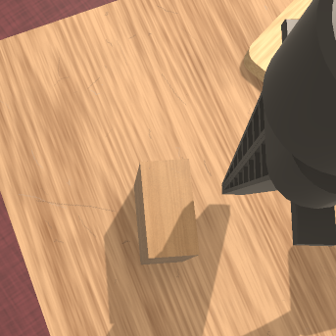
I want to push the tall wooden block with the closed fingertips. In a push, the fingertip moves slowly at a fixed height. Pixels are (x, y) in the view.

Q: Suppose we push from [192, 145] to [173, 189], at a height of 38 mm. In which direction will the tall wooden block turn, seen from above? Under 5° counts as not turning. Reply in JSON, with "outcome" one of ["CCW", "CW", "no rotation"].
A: {"outcome": "no rotation"}
